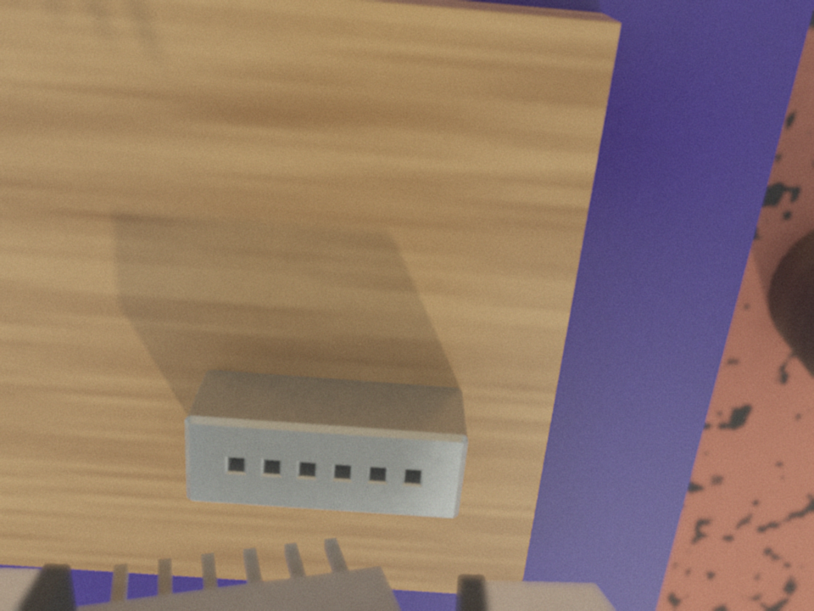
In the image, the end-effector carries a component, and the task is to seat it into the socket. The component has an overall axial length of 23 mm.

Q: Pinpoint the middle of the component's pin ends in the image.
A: (228, 556)

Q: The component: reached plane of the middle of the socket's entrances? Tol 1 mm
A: No

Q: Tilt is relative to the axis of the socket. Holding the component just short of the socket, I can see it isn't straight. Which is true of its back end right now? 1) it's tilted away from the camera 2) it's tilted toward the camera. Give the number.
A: 2

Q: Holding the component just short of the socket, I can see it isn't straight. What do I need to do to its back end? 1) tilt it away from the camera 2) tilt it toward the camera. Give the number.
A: 1

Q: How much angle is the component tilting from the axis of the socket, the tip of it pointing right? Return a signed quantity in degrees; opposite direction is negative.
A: -12

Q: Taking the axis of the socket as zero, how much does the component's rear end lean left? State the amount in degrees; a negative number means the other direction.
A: -12

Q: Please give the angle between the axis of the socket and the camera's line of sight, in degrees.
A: 35 deg

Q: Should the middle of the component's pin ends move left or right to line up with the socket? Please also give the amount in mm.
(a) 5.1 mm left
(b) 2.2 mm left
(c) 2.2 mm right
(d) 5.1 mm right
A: d

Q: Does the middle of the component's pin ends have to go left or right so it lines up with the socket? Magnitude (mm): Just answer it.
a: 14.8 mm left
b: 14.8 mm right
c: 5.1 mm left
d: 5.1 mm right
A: d

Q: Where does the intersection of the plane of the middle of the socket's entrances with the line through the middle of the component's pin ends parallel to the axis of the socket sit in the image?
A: (252, 468)

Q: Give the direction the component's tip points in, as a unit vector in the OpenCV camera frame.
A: [-0.26, -0.23, 0.94]

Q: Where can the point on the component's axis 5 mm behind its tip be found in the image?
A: (234, 600)

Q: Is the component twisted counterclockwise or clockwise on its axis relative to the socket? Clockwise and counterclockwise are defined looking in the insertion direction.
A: Counterclockwise

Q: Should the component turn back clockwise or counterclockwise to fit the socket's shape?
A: clockwise

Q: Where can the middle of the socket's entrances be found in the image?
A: (324, 471)
